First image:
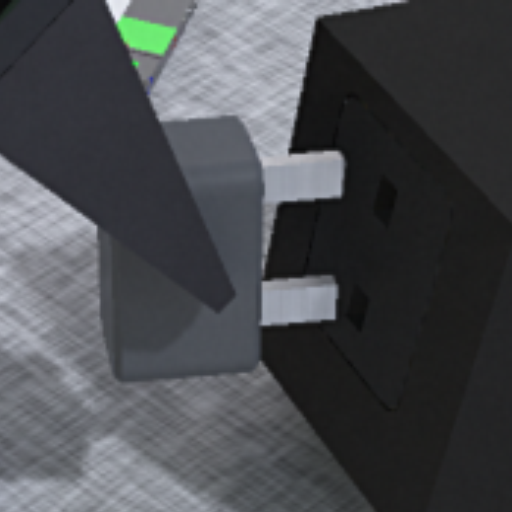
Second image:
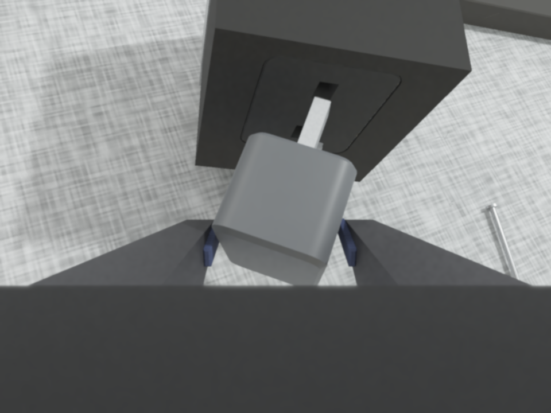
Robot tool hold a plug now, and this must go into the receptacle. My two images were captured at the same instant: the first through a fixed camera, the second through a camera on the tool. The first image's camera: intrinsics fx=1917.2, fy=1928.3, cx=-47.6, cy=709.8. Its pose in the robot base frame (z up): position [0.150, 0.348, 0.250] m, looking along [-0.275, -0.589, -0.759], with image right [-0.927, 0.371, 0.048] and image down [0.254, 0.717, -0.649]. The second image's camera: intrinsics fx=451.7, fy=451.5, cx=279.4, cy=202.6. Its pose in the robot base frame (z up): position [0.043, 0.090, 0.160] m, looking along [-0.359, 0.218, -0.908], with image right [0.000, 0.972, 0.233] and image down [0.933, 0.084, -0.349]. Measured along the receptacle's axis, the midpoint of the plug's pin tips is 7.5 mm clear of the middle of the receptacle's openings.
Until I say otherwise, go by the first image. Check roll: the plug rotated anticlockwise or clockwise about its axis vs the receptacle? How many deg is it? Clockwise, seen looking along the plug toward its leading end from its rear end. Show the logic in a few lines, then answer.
Across its leading end, its midline runs from [335, 313] to [343, 154]
Matched to the receptacle, that would run from [332, 303] to [347, 164]
So it's rolled about 13° anticlockwise
Answer: anticlockwise, 13 degrees
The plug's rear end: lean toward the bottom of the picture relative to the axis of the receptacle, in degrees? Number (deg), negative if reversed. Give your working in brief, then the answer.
Leading end at [339, 236]
30 mm back along its center line: [162, 252]
If it were straight, that would be at [180, 270]
The difference has a component of 22.4 px toward the top of the picture
At about 6.17 px/mm, that's 22.4 / 6.17 = 3.6 mm
Its rear end leans asin(3.6 / 30) = 7° that way, so its leading end points toward the bottom of the picture
Answer: -7
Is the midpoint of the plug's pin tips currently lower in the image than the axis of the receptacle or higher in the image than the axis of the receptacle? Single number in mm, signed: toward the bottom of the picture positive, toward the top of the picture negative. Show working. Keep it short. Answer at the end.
Leading end at [339, 236], receptacle at [371, 255]
Gap along the axis ≈ 7.5 mm
Pushed straight in, it lands at [377, 228]
Its miss has a component of 25.8 px toward the top of the picture
Scale that way ≈ 6.0 px/mm
Offset = 25.8 / 6.0 = 4.3 mm
Answer: -4.3
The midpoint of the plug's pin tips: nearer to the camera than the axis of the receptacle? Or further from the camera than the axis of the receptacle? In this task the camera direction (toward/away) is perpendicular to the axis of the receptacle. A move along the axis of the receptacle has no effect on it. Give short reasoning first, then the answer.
The first image: leading end at [339, 236], receptacle at [371, 255]
The second image: leading end at [318, 126], receptacle at [312, 113]
Let g be the gap along the axis, d the offset away from the first image's camera, and s the offset downward in the first image
s ≈ -4.3 mm
In the first image it looks 4.5 mm out along the axis: 0.86 g + 0.51 d = 4.5
In the second image it looks 1.7 mm across the axis (right is positive): -0.92 d + 0.39 s = 1.7
Solving: g = 7.4 mm, d = -3.7 mm
Answer: nearer
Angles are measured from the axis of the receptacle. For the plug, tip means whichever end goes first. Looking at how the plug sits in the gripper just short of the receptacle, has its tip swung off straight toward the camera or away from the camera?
Its tip has swung 18° toward the camera.
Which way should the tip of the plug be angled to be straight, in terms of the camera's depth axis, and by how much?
Away from the camera, 18°
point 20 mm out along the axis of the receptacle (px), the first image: [268, 278]
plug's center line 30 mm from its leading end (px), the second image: [281, 228]
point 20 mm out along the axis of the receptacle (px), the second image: [314, 177]
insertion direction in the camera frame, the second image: [0.00, -0.93, 0.36]
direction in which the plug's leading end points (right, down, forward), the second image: [0.33, -0.89, 0.30]
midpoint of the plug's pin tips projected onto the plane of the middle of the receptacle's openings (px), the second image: [318, 102]
